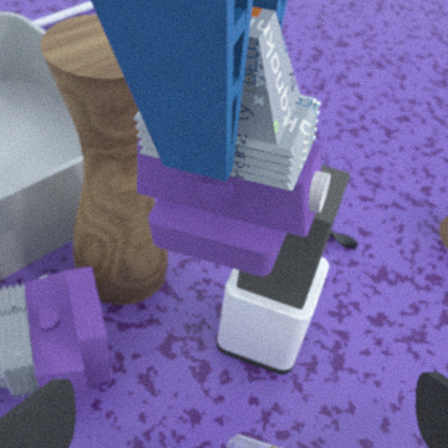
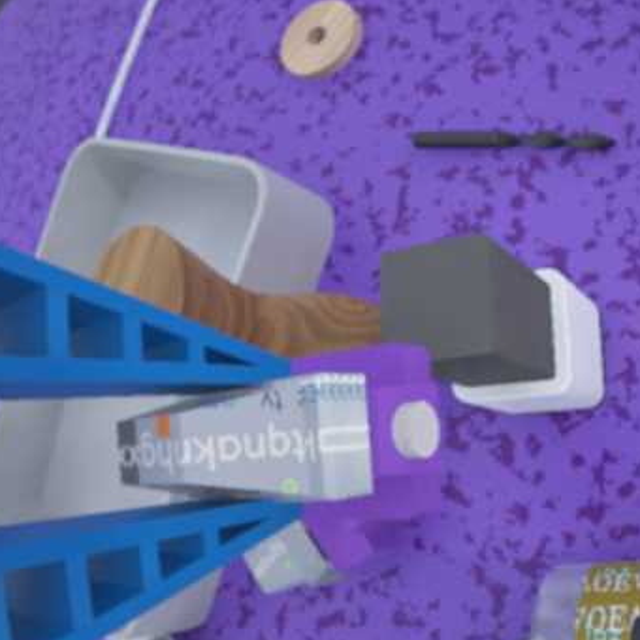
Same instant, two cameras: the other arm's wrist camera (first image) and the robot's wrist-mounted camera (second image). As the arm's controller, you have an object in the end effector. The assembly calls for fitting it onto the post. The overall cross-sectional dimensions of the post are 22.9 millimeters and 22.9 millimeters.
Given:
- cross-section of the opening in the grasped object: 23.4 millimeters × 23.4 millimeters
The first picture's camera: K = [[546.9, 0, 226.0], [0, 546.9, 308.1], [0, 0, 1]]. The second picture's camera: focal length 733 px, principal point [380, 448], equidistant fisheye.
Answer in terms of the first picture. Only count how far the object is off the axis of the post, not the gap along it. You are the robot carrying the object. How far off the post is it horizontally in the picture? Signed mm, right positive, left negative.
-17 mm

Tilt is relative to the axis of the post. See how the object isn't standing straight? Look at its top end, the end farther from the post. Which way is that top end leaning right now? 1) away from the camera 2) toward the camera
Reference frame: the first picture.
2

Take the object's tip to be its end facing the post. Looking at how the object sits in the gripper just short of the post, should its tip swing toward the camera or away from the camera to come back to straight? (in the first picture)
Its tip should swing 5° toward the camera.

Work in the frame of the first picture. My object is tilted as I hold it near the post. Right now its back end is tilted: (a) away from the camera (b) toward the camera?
b

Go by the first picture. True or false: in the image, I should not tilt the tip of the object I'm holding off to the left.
False

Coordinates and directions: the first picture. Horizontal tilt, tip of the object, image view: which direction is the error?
Right

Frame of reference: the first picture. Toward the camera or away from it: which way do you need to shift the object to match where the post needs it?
Away
